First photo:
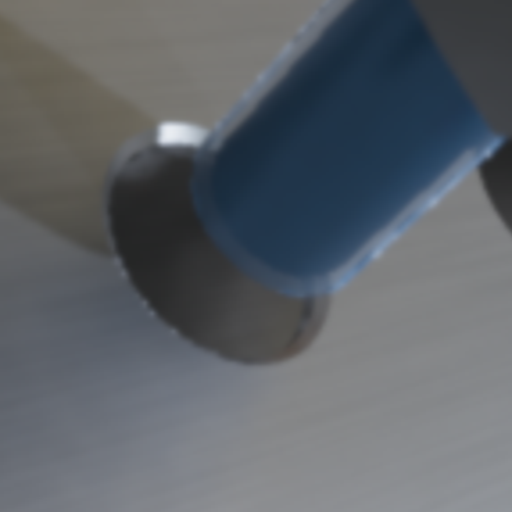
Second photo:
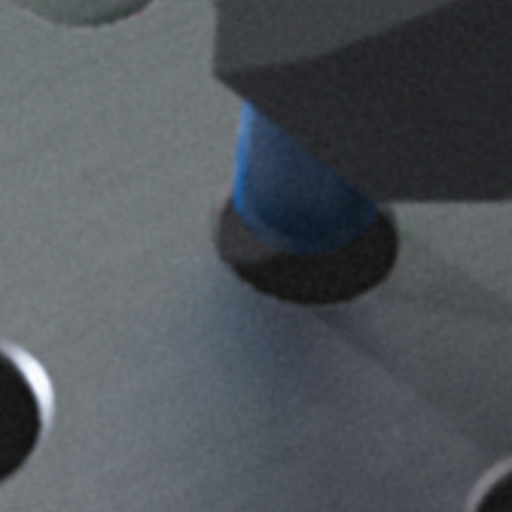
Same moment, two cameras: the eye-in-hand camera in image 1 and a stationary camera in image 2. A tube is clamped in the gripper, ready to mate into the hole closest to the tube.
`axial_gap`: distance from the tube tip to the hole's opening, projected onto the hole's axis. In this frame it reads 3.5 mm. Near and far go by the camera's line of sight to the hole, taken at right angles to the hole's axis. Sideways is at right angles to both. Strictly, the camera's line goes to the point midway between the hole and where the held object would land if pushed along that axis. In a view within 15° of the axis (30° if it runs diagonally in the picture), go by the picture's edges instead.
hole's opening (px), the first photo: (223, 245)
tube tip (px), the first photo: (268, 221)
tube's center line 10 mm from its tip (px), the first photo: (375, 113)
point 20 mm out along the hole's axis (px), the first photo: (443, 60)
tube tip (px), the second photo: (304, 198)
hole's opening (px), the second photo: (310, 227)
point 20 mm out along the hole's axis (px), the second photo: (337, 42)
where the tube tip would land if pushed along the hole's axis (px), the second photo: (300, 228)
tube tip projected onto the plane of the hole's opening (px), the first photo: (235, 249)
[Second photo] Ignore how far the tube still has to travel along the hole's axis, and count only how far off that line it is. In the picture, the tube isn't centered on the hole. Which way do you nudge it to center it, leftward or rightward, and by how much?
Rightward, 0.7 mm
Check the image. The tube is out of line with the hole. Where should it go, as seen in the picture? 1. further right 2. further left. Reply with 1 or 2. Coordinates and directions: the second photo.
1
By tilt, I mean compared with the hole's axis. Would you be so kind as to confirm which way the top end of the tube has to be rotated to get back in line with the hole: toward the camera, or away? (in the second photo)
Away
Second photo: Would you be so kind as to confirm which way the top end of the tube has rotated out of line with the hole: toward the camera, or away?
Toward
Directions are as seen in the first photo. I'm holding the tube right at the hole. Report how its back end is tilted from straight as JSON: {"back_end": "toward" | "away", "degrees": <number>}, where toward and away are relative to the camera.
{"back_end": "away", "degrees": 6}
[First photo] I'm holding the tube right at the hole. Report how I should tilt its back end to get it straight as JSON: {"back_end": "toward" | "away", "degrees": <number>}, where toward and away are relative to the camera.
{"back_end": "toward", "degrees": 6}
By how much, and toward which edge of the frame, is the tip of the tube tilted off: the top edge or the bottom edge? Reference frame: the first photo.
4° toward the bottom edge
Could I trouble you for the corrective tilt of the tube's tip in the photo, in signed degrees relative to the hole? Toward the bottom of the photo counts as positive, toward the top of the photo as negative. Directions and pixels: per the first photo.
-4°
